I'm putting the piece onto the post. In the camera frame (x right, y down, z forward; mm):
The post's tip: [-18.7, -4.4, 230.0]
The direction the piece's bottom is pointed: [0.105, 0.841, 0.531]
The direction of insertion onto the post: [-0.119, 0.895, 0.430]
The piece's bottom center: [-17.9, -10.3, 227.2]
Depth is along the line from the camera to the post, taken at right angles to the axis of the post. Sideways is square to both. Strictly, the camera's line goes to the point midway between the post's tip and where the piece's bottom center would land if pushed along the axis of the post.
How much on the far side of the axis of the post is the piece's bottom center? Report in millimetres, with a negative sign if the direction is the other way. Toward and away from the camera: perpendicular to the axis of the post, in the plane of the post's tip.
0
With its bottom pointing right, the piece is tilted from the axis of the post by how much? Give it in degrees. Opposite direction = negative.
13
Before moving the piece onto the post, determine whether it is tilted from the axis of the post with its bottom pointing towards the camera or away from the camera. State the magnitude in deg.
away, 6 degrees
